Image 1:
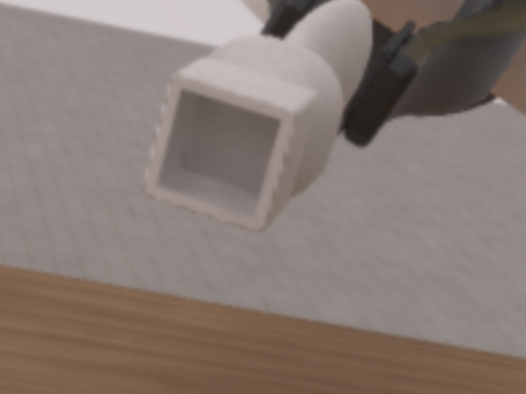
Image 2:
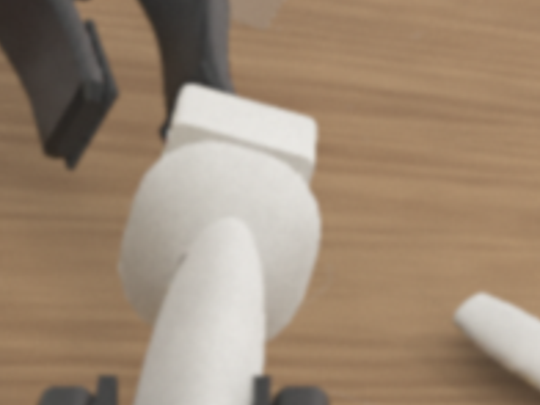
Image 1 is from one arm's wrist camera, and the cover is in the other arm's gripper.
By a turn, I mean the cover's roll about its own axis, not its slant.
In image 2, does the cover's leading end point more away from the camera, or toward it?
away
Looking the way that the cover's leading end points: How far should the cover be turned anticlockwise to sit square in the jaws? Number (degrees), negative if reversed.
+16
